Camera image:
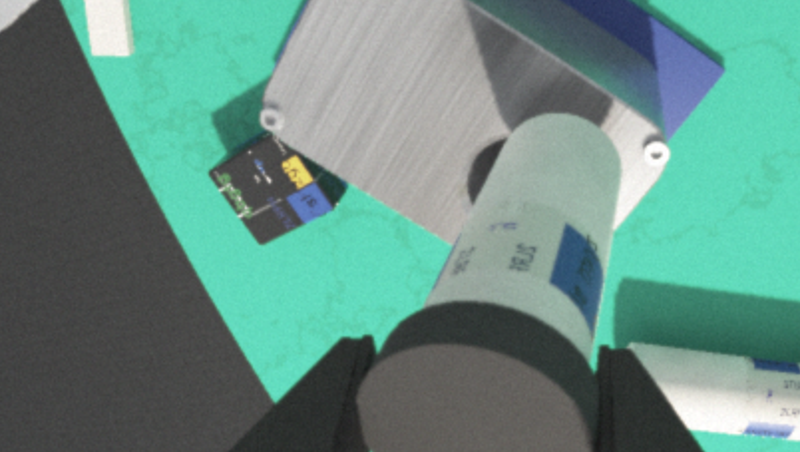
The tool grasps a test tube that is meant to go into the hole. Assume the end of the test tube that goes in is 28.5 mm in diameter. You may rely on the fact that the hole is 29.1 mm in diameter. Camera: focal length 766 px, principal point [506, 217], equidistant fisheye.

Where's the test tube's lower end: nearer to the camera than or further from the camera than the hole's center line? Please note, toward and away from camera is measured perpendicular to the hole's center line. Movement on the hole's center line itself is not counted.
nearer
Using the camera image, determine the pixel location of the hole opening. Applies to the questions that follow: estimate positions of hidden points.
[521, 191]
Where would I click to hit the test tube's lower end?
[561, 168]
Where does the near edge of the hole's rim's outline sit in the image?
[531, 141]
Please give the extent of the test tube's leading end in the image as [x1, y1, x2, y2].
[507, 117, 616, 216]
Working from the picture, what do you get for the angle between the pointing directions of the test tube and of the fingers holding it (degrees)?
13°
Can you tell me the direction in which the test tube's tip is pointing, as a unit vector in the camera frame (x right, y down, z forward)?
[0.20, -0.49, 0.85]
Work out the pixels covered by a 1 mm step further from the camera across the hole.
3.4
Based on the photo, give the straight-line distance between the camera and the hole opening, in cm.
19.6 cm
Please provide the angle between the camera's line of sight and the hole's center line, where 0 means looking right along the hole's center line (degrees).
29°
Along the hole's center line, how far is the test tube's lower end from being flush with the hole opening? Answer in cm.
1.27 cm
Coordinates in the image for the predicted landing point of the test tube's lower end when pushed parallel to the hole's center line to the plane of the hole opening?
[564, 146]
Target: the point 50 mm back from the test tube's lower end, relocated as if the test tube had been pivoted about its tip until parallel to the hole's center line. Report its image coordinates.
[540, 294]
